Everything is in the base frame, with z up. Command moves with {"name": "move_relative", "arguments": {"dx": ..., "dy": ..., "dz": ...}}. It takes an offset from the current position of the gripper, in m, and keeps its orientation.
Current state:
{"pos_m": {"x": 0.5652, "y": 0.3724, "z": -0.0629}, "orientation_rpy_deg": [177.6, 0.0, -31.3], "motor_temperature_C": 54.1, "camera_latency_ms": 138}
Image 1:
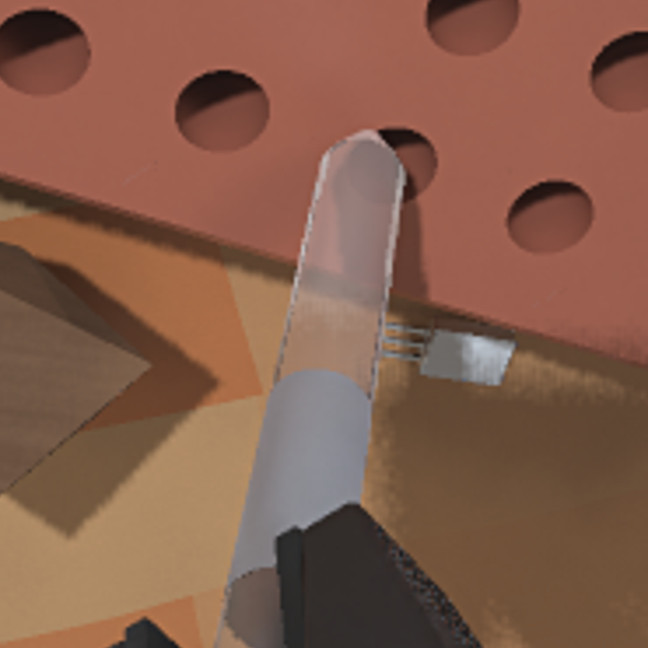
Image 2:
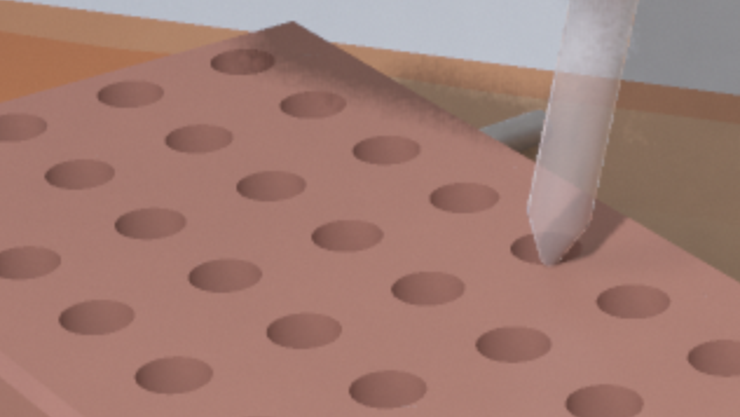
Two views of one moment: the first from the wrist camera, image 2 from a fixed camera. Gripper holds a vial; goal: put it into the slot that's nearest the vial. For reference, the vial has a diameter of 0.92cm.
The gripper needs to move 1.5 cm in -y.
{"name": "move_relative", "arguments": {"dx": 0.0000, "dy": -0.0150, "dz": 0.0000}}
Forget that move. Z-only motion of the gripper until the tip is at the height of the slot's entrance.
{"name": "move_relative", "arguments": {"dx": 0.0000, "dy": 0.0000, "dz": -0.0004}}
